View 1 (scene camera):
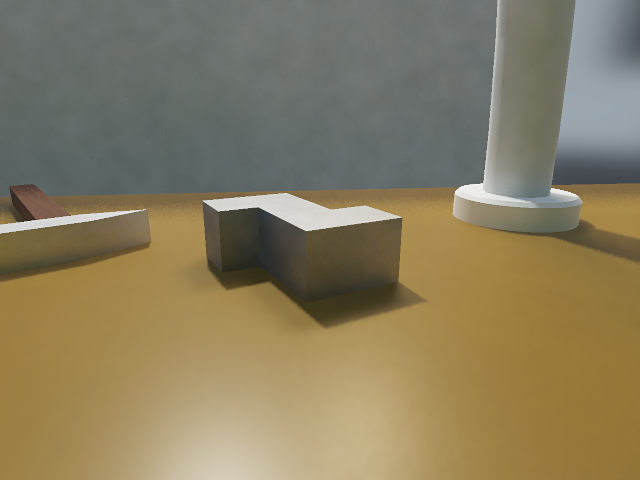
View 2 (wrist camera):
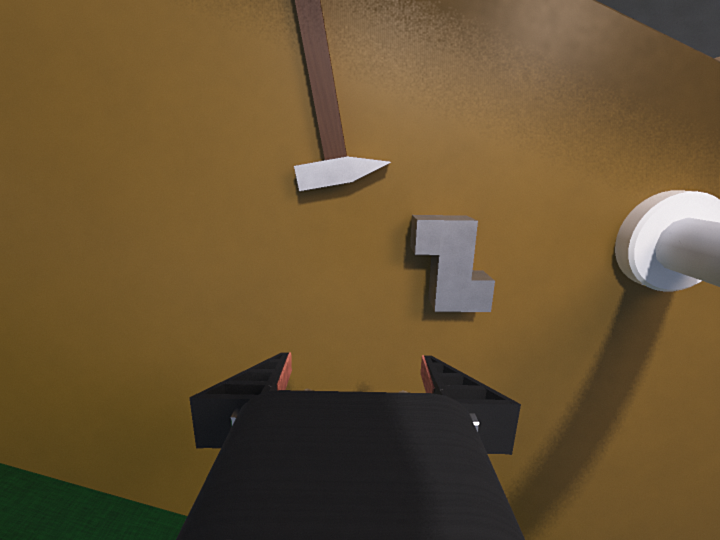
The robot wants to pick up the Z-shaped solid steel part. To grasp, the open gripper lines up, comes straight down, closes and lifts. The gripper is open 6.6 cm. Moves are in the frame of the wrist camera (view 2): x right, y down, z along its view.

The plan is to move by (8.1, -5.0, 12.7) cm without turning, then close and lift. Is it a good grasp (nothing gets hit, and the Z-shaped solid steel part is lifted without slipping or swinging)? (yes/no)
yes
